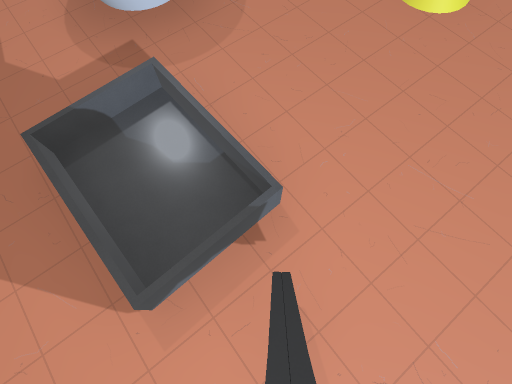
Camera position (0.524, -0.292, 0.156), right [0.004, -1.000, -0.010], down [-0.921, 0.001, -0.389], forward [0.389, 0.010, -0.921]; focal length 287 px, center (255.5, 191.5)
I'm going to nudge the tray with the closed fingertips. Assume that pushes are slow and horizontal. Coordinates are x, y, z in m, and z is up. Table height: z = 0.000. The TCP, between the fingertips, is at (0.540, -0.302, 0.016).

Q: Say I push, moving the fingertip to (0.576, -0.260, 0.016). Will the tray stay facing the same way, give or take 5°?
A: Yes.

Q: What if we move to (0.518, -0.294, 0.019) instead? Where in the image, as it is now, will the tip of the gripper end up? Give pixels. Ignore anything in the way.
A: (263, 330)

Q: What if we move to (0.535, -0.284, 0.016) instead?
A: (241, 287)
